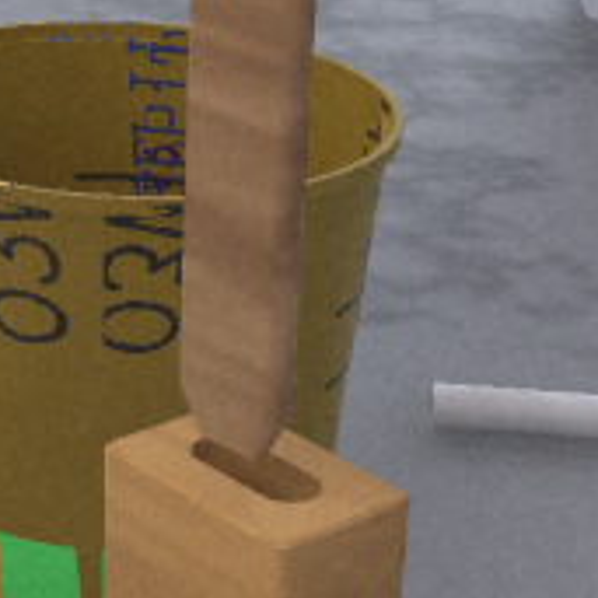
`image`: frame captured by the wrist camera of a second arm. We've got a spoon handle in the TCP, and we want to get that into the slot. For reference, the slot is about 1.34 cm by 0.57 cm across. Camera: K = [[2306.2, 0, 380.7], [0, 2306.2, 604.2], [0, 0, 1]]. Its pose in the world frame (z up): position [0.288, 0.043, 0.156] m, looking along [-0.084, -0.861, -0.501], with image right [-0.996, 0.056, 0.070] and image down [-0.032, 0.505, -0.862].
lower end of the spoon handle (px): [233, 442]
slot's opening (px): [256, 468]
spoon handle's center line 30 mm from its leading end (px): [248, 75]
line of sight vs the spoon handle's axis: 62 degrees
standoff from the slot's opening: 3.3 mm
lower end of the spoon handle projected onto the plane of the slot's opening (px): [232, 479]

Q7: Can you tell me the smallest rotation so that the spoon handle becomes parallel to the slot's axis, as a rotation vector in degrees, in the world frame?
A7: [1, 0, 0]

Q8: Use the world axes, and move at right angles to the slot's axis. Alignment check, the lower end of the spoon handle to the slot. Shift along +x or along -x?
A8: -x

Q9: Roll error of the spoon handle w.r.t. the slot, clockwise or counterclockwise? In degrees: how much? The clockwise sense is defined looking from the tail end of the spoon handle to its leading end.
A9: counterclockwise, 4 degrees

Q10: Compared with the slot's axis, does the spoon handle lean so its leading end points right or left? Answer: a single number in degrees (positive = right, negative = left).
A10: 0

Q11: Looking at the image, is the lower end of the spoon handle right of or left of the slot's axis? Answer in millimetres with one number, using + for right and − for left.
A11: -1.9

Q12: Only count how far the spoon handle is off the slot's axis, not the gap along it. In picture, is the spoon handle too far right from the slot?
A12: No

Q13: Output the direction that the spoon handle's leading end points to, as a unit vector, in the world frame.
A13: [0.00, -0.02, -1.00]

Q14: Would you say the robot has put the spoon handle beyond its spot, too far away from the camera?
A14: No
